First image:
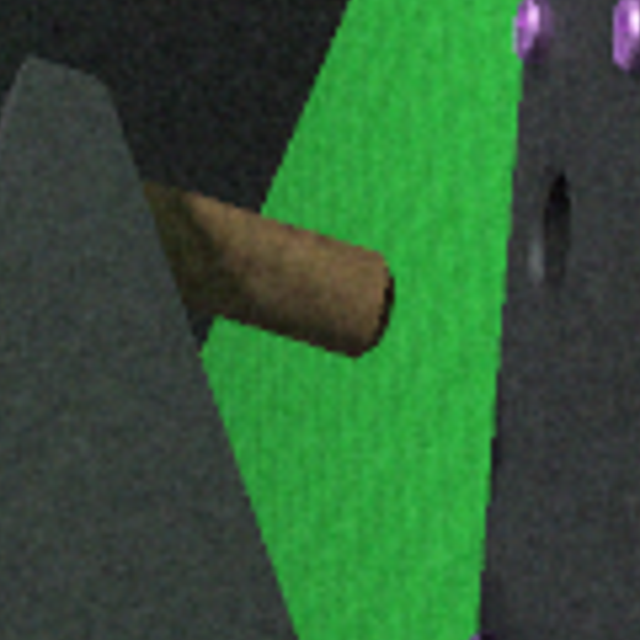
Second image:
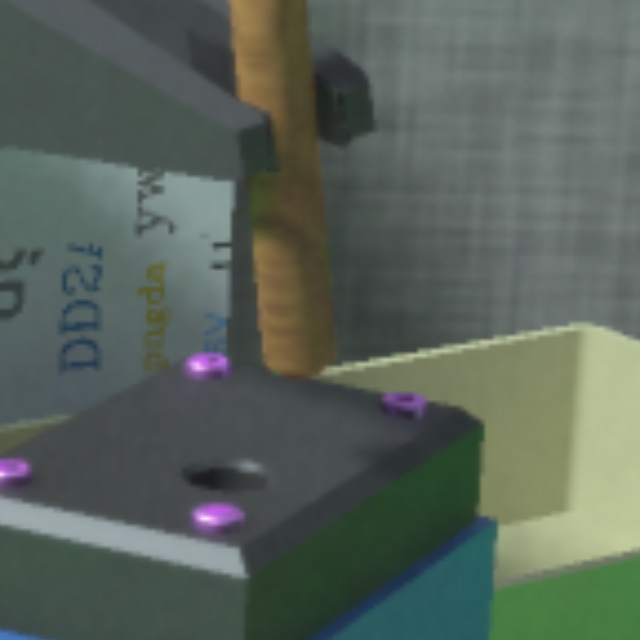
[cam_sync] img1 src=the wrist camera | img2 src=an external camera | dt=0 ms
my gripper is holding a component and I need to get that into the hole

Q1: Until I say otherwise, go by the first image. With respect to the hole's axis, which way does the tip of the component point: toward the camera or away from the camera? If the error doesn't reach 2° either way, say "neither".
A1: away
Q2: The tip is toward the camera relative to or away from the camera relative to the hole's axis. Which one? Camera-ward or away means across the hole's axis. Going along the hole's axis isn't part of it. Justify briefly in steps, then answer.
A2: The first image: tip at [381, 310], hole at [549, 234]
The second image: tip at [301, 368], hole at [228, 475]
Let g be the gap along the axis, d the offset away from the first image's camera, and s the offset downward in the first image
s ≈ 5.2 mm
In the first image it looks 9.3 mm out along the axis: 0.96 g + 0.28 d = 9.3
In the second image it looks 5.6 mm across the axis (right is positive): 0.92 d + 0.39 s = 5.6
Solving: g = 8.6 mm, d = 3.9 mm
So: away
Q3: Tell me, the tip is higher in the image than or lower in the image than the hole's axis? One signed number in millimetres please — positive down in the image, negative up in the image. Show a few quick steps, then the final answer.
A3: Tip at [381, 310], hole at [549, 234]
Gap along the axis ≈ 8.6 mm
Pushed straight in, it lands at [525, 328]
Its miss has a component of 95.7 px down in the image
Scale that way ≈ 18.34 px/mm
Offset = 95.7 / 18.34 = 5.2 mm
So: 5.2
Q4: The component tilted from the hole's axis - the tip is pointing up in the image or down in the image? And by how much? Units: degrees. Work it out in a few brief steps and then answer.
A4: Tip at [381, 310]
10 mm back along its center line: [220, 259]
If it were straight, that would be at [212, 289]
The difference has a component of 30.6 px up in the image
At about 18.45 px/mm, that's 30.6 / 18.45 = 1.7 mm
Its back end leans asin(1.7 / 10) = 10° that way, so its tip points down in the image
So: down, 10°
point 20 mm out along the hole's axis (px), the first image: [208, 191]
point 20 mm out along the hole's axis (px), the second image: [238, 243]
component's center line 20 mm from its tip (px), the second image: [281, 143]
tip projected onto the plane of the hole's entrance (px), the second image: [296, 465]
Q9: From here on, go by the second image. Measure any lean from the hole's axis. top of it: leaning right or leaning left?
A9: left
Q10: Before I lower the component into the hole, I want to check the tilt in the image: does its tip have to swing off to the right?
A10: No
